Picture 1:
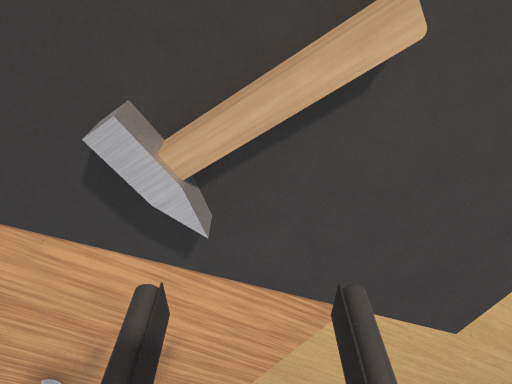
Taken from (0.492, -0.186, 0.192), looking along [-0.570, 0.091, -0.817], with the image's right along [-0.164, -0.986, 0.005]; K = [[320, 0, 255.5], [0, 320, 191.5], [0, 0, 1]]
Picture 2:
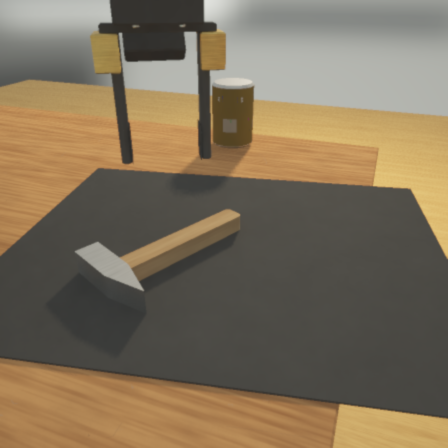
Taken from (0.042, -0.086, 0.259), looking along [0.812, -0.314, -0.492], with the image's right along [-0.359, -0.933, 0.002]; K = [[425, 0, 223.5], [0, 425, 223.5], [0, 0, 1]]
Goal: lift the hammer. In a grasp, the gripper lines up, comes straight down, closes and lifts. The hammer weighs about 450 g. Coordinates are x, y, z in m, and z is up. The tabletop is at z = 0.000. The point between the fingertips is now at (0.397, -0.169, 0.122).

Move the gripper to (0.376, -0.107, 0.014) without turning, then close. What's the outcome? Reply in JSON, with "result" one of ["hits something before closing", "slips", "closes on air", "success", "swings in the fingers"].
{"result": "success"}
